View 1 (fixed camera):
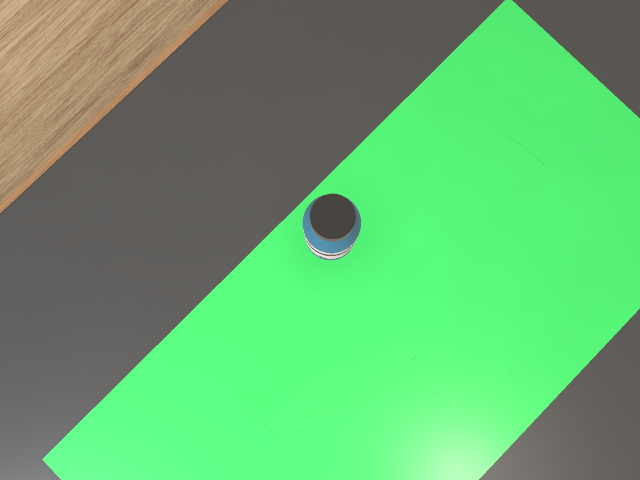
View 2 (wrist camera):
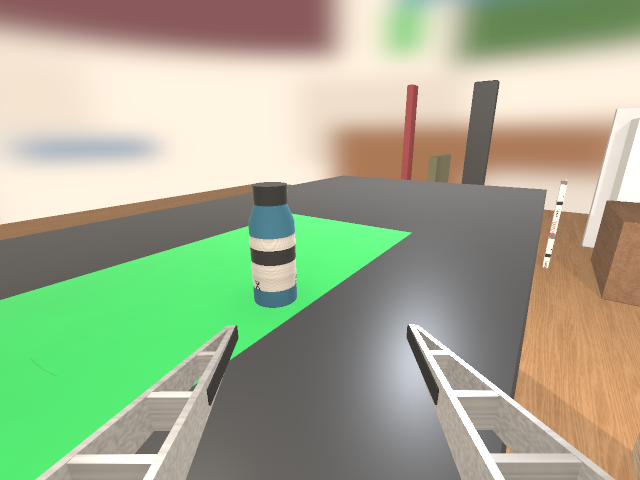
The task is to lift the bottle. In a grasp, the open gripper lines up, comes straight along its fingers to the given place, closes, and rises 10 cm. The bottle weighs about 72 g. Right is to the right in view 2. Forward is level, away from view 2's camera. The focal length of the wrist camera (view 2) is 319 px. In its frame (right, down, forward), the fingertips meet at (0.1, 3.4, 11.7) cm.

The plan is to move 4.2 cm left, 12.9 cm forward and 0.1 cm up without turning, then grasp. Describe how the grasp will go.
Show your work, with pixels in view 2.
Open fingertips: (224, 231) and (307, 231)
Their height above the table: 7.0 cm
Way in: clear.
Between the pads: nothing. They close 0.9 cm short of it.
Answer: The fingers miss it, and close on air.

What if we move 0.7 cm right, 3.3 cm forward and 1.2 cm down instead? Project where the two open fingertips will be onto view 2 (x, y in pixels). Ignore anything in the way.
(271, 312) and (400, 312)

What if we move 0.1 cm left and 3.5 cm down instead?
(242, 407) and (396, 407)

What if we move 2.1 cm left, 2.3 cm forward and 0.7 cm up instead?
(200, 286) and (344, 286)

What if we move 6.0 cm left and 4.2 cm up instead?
(45, 222) and (233, 221)
